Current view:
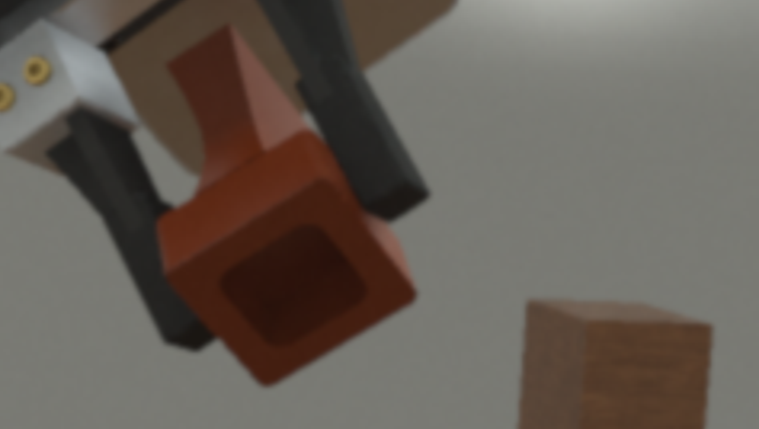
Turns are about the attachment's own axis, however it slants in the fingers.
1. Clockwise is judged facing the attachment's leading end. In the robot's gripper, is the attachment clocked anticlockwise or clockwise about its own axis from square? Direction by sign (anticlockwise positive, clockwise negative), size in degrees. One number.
-4
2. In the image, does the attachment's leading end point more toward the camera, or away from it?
toward
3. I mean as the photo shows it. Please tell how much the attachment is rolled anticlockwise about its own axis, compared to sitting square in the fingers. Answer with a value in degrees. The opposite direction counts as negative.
-4
